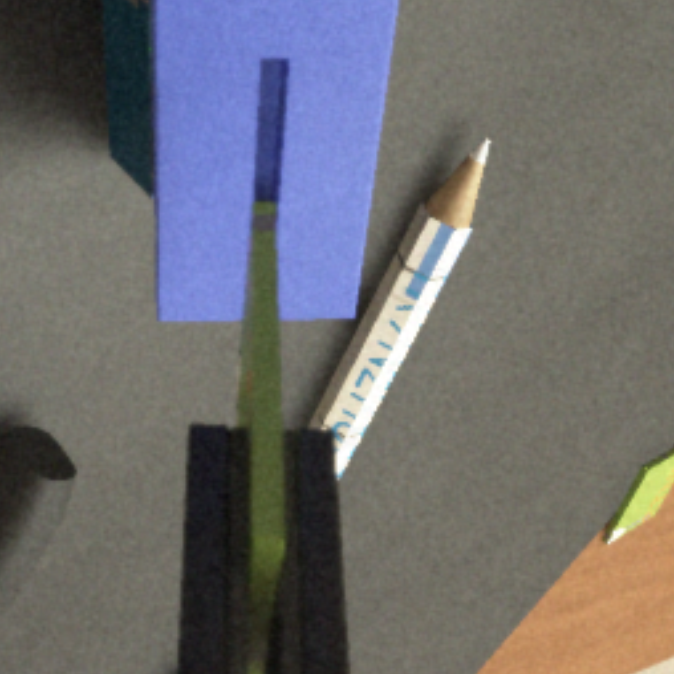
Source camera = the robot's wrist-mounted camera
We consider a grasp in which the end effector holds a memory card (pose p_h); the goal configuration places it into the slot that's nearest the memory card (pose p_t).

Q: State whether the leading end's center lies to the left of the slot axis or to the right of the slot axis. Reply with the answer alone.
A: Left
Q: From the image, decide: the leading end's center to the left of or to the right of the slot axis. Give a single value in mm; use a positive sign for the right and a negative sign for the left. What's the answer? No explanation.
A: -2.4
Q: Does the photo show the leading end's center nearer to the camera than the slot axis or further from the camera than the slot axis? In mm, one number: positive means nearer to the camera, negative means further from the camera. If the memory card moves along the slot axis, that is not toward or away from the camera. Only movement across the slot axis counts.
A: -7.0
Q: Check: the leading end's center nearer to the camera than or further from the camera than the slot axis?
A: Further
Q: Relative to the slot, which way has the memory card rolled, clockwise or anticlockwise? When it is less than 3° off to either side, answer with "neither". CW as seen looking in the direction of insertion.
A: neither
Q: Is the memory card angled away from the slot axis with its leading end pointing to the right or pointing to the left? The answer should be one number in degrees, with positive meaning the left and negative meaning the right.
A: -3.4
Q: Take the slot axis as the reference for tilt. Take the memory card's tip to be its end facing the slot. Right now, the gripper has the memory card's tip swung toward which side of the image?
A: Right
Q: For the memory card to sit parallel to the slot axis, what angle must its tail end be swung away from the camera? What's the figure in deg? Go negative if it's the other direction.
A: 1.5
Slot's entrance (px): (268, 163)
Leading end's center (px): (255, 298)
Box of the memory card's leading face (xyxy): [236, 199, 276, 385]
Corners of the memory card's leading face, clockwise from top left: (251, 199), (276, 200), (258, 385), (236, 384)
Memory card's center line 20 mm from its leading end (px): (256, 489)
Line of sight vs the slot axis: 42.7°
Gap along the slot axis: 10.0 mm
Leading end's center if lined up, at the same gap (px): (276, 242)
